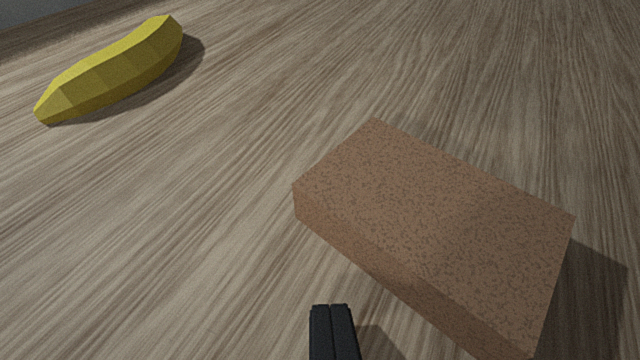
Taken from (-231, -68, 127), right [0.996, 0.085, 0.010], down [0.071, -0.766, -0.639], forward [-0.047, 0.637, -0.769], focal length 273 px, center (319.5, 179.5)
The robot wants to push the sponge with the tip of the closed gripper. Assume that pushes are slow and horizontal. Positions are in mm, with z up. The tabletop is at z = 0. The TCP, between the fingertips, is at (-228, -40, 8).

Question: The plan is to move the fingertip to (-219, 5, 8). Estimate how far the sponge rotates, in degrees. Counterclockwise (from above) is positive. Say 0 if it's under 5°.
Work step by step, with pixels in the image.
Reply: The push goes from (329, 316) to (352, 221).
In the image, it goes mostly up.
The center of mass is at (418, 217). Projected to the push's height, it's at (415, 224).
The push's line passes left of the center of mass.
Pushing up, left of the center of mass, turns it clockwise.
Answer: -18

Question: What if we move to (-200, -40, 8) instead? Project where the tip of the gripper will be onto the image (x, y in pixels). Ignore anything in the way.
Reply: (400, 323)

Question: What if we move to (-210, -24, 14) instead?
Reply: (376, 275)
